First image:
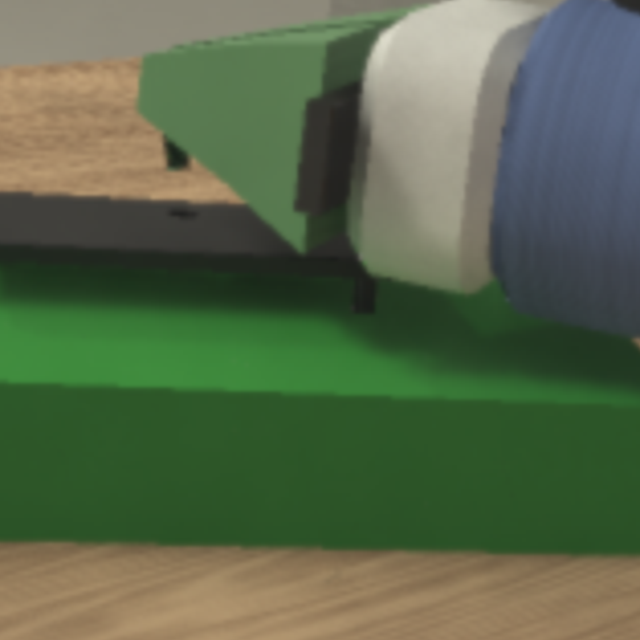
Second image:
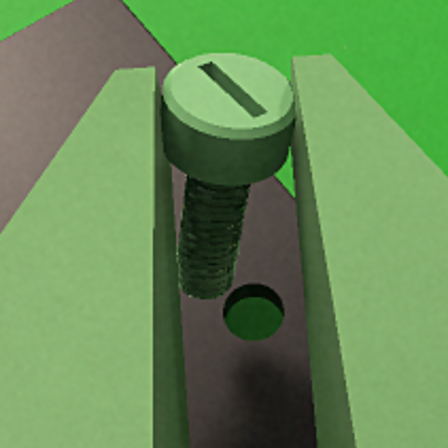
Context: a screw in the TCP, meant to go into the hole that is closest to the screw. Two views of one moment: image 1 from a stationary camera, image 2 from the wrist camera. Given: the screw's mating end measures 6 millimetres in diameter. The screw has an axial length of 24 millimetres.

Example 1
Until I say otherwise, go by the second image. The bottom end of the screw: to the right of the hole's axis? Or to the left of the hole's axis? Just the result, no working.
Left
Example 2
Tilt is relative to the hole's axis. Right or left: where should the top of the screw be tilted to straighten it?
left
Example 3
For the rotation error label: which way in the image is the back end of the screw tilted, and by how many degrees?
Right, 11°
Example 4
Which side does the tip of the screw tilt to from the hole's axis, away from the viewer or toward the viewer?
Toward
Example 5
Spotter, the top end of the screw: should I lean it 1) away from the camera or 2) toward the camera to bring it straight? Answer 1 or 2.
2
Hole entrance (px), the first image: (183, 213)
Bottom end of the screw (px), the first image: (178, 169)
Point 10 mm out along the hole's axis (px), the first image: (187, 168)
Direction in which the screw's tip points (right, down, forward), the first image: [0.13, 0.98, -0.16]
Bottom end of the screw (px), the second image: (203, 278)
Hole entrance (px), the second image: (253, 311)
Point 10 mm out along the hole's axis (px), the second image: (251, 276)
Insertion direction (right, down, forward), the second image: [0.00, 0.48, 0.88]
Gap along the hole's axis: 10.7 mm
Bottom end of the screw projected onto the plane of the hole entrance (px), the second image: (210, 315)
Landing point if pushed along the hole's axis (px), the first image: (174, 217)
